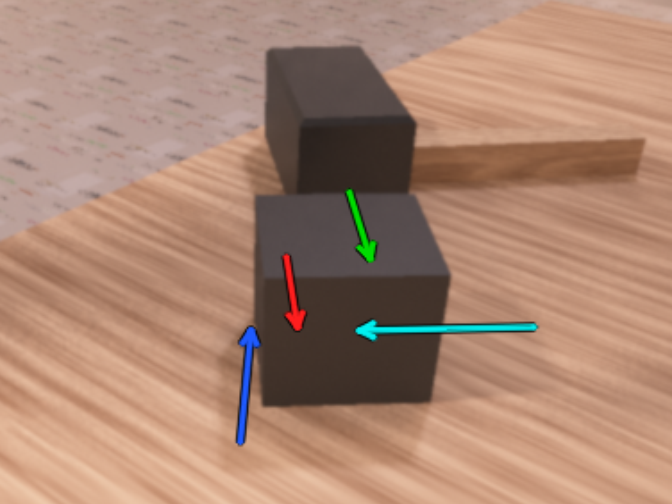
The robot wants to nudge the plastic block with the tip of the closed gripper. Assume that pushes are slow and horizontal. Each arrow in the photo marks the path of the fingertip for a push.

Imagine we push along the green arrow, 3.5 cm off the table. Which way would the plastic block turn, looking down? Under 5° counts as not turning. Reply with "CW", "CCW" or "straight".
CW

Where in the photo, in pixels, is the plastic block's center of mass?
(341, 296)

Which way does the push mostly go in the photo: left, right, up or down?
down

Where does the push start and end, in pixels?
From (349, 191) to (370, 258)
